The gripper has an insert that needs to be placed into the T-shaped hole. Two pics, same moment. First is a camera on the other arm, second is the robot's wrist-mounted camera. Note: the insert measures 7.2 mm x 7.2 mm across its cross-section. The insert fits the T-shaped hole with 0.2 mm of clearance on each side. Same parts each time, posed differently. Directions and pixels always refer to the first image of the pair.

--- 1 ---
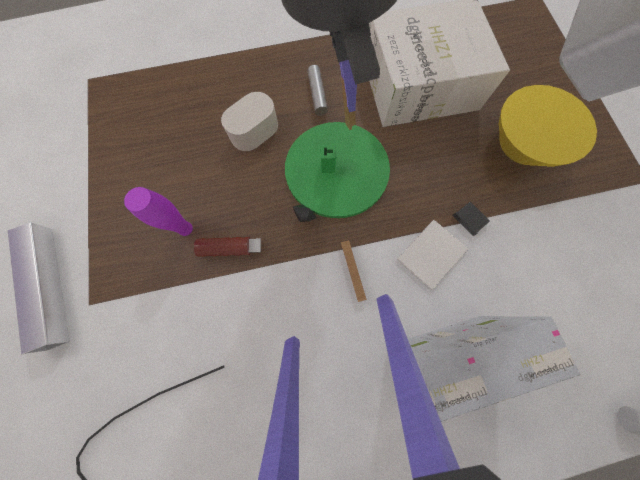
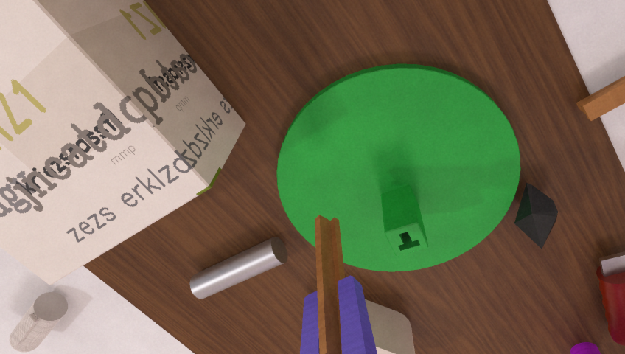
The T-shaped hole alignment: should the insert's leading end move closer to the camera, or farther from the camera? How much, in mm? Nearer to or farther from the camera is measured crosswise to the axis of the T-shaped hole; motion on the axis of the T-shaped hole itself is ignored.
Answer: closer, 26.1 mm

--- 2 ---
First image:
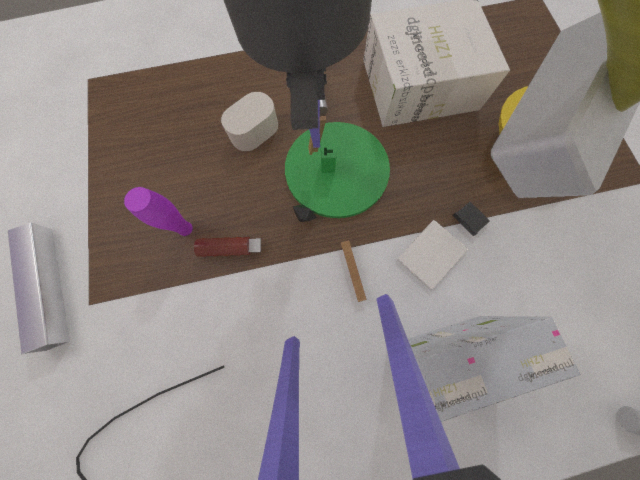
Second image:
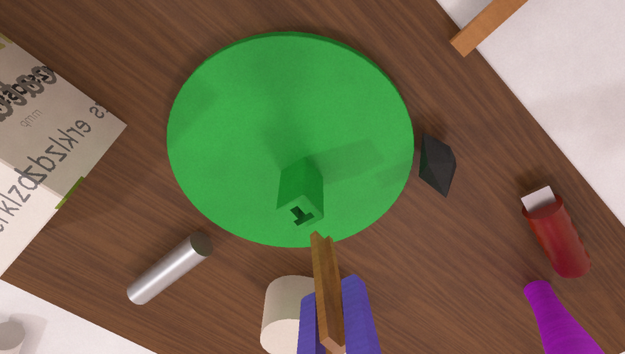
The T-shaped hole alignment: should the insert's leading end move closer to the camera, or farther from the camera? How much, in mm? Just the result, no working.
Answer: closer, 0.4 mm

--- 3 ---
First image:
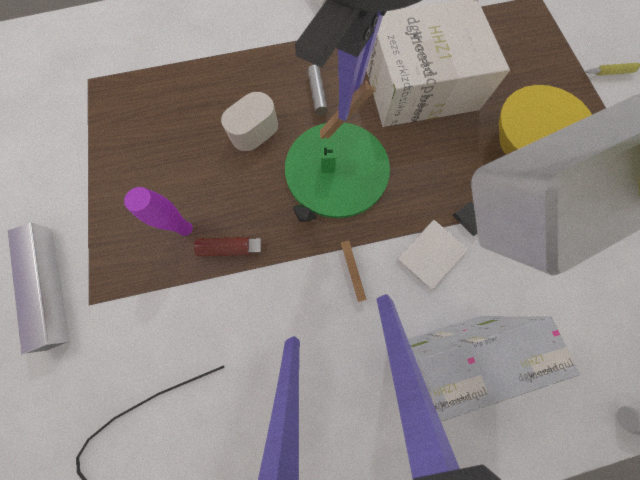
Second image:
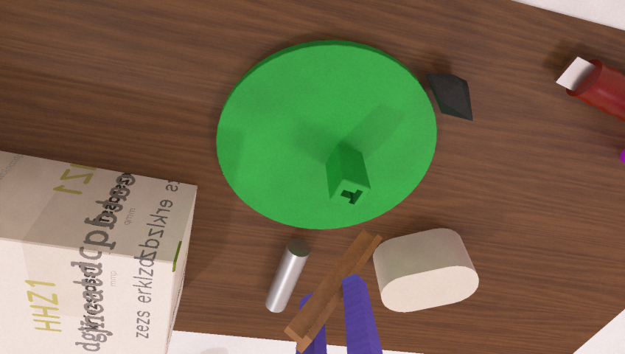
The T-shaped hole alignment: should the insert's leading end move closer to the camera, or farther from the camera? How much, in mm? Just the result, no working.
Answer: farther, 1.9 mm

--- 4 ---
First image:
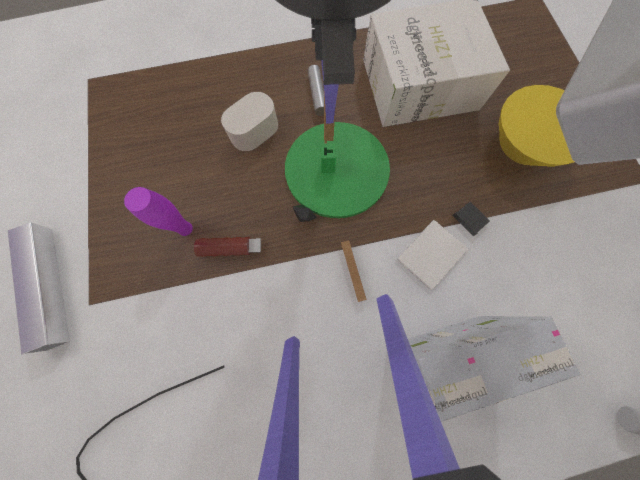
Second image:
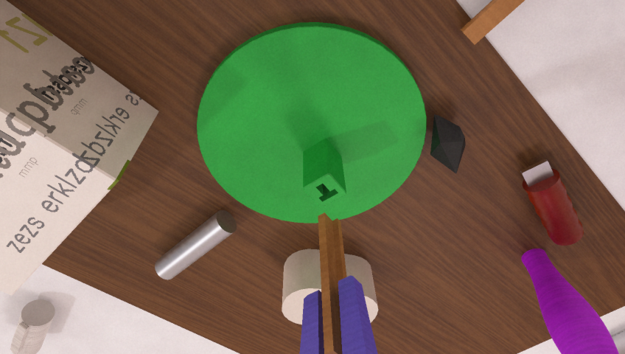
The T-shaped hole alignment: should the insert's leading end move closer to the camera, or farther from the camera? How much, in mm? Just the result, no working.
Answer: 0.0 mm
